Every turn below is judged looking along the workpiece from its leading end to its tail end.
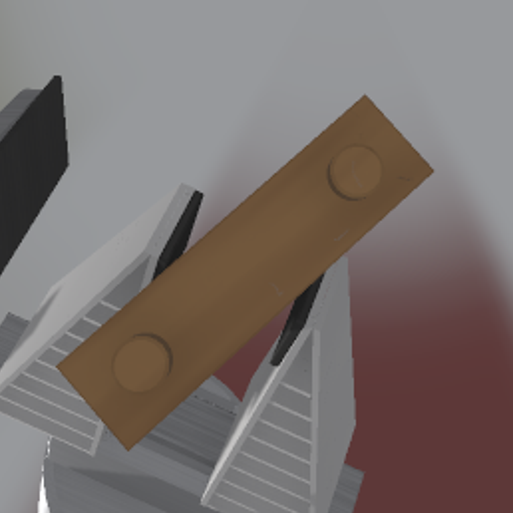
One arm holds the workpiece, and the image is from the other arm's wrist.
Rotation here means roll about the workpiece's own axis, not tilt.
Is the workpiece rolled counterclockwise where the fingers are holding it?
no
